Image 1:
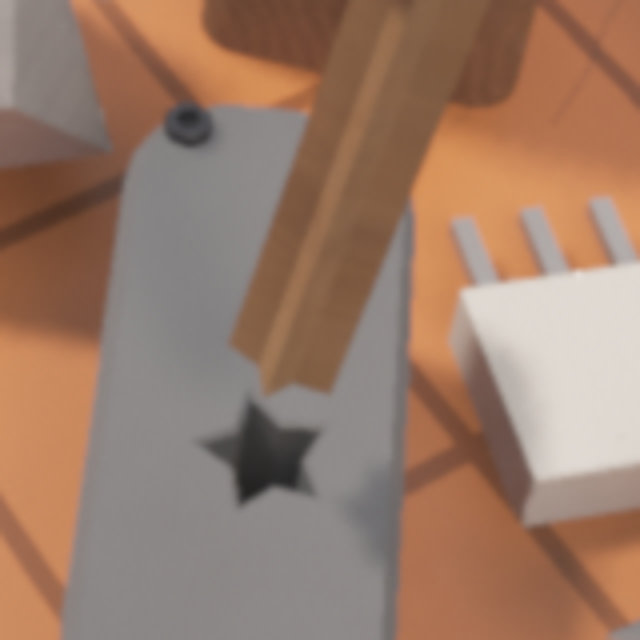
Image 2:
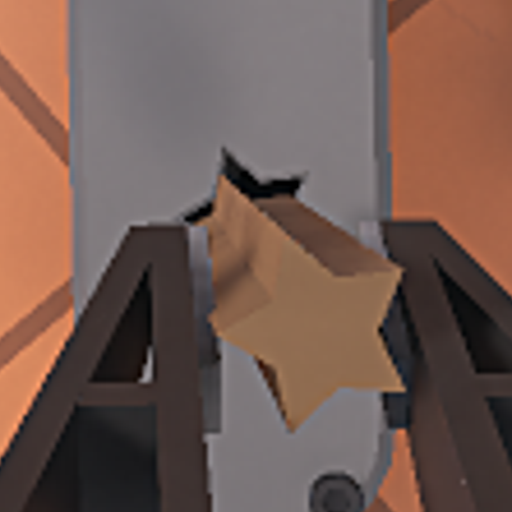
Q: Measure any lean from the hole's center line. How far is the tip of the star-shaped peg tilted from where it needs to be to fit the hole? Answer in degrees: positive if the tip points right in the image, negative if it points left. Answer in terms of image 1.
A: -5.9°
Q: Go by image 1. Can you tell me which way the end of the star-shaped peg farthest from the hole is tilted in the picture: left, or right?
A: Right
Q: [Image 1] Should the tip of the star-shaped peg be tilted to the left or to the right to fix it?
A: The tip should be tilted to the right.
